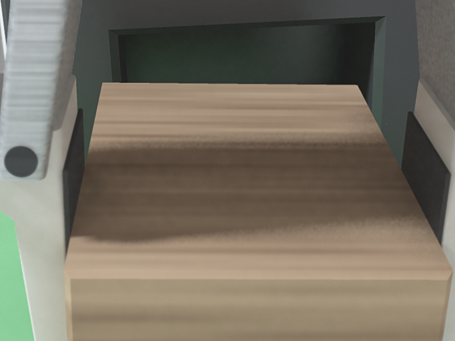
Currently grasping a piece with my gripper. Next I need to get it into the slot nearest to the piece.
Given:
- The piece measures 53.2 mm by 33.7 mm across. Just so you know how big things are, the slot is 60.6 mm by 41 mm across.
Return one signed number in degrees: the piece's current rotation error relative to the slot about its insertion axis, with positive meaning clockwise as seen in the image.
3.2
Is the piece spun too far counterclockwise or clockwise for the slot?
Clockwise
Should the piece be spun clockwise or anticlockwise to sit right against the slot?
anticlockwise
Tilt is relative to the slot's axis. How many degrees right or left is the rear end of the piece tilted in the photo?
1.7° left.
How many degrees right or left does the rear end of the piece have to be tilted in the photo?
1.7° right.
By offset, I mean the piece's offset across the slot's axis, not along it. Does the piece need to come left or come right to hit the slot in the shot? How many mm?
Right, 7 mm
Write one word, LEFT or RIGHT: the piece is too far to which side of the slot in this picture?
LEFT
